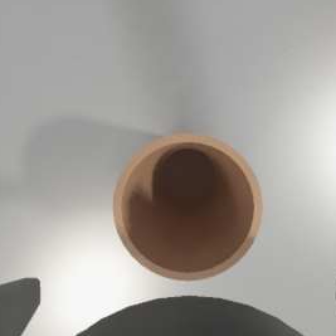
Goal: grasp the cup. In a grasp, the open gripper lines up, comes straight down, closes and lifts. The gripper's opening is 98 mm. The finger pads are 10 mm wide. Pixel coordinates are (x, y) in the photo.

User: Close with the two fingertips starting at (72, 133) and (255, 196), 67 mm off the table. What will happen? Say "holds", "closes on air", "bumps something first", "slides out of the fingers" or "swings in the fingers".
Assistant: holds
